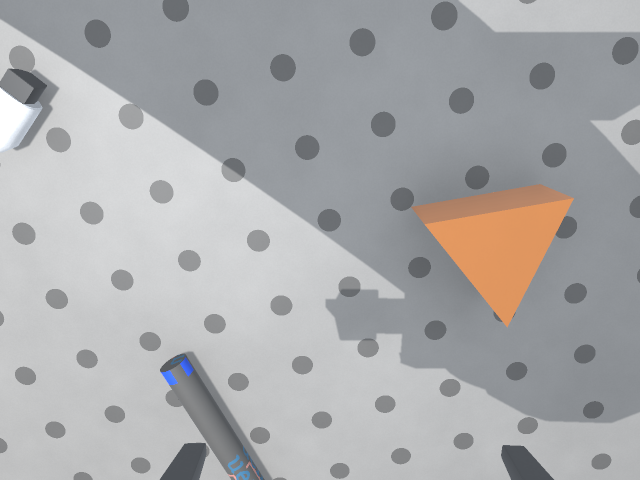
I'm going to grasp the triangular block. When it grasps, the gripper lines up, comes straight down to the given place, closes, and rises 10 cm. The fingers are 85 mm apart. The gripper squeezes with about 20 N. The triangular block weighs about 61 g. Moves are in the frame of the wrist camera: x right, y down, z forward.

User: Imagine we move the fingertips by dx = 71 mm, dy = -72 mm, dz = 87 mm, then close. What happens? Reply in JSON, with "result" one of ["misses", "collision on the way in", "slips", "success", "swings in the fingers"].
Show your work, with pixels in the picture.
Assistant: Open fingertips: (401, 214) and (582, 215)
Their height above the table: 25 mm
Way in: clear.
The fingers overlap it by 10 mm from their tips.
Width at the pads: 62 mm
Once gripped, the pads press on it about 10° from head-on.
Weight: about 61 g
Center of mass: (489, 240), 18 mm horizontally from the middle of where it's gripped
The pads can hold that.
Answer: {"result": "success"}
